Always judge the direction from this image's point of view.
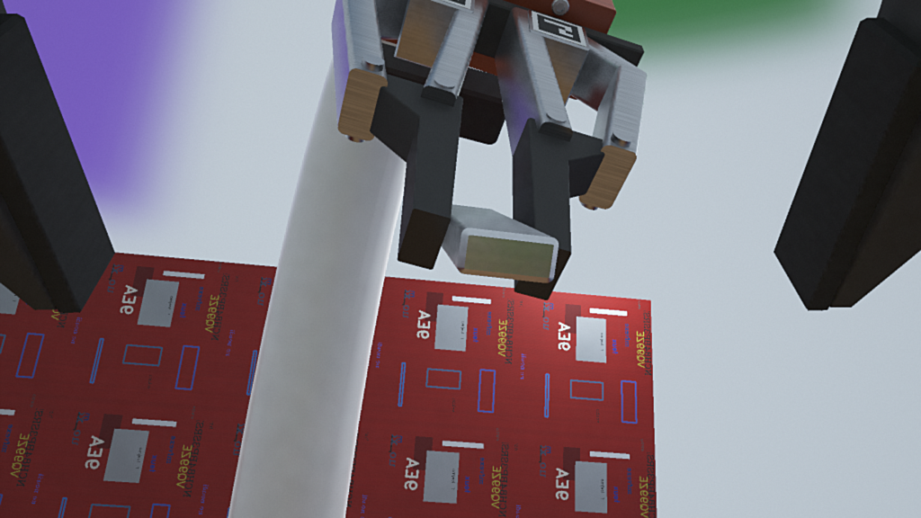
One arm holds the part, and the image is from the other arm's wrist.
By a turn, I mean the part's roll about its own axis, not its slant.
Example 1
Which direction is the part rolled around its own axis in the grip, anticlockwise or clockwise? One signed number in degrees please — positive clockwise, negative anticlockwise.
-9
